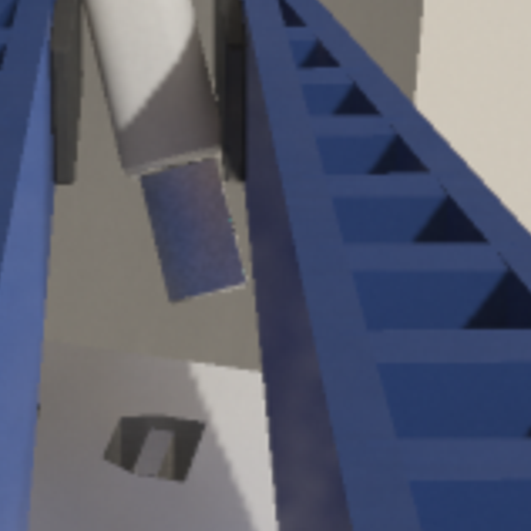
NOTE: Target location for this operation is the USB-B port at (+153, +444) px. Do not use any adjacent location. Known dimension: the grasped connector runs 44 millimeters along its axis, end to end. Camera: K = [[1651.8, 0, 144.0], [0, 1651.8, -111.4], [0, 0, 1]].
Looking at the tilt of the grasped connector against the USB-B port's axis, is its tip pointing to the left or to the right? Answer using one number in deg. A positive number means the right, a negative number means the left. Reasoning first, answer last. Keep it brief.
Tip at (209, 294)
20 mm back along its center line: (158, 83)
If it were straight, that would be at (210, 98)
The difference has a component of 52.3 px to the left
At about 10.89 px/mm, that's 52.3 / 10.89 = 4.8 mm
Its back end leans asin(4.8 / 20) = 14° that way, so its tip points to the right
Answer: 14
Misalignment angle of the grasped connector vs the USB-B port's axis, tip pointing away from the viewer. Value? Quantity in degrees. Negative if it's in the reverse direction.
-31
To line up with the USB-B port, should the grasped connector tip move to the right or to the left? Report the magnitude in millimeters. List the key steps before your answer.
Tip at (209, 294), USB-B port at (153, 444)
Gap along the axis ≈ 10.6 mm
Pushed straight in, it lands at (208, 391)
Its miss has a component of 55.6 px to the right
Scale that way ≈ 10.83 px/mm
Offset = 55.6 / 10.83 = 5.1 mm
Answer: 5.1 mm left
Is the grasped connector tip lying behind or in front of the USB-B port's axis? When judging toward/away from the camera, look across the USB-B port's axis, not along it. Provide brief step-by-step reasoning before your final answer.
Tip at (209, 294), USB-B port at (153, 444)
Gap along the axis ≈ 10.6 mm
Pushed straight in, it lands at (208, 391)
Its miss has a component of 53.6 px away from the viewer
Scale that way ≈ 6.77 px/mm
Offset = 53.6 / 6.77 = 7.9 mm
Answer: Behind
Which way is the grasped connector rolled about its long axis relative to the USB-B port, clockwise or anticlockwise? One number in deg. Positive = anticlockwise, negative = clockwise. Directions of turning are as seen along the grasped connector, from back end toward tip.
15
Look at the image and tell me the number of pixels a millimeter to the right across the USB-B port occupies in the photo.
11.1
